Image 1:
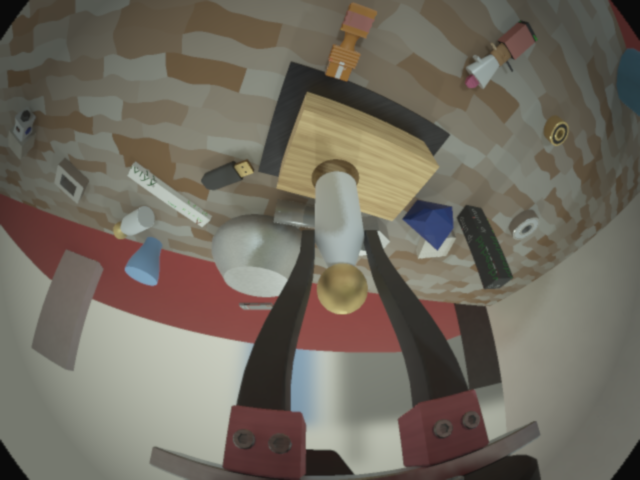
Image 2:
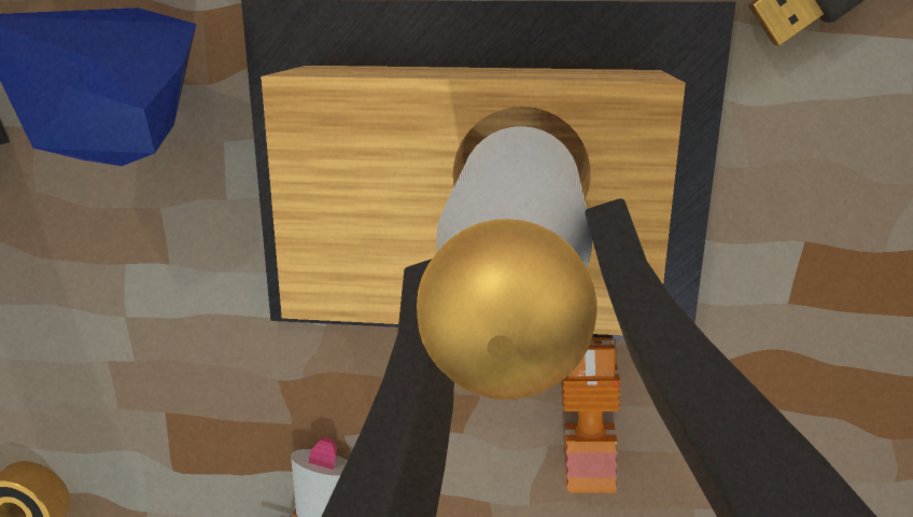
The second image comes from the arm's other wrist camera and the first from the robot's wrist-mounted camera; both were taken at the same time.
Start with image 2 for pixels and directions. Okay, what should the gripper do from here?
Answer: It's lined up and straight, so push it straight in.
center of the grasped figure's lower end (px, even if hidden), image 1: (336, 187)
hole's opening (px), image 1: (335, 178)
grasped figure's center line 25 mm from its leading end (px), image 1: (338, 217)
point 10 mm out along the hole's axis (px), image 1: (336, 189)
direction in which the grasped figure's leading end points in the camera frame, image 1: [0.00, -0.80, 0.60]
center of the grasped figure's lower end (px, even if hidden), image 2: (520, 185)
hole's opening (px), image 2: (520, 176)
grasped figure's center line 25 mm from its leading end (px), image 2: (516, 217)
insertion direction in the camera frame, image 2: [0.11, -0.34, 0.94]
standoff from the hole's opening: 8.4 mm
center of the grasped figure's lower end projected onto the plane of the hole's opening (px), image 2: (520, 176)
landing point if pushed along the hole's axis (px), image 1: (335, 178)
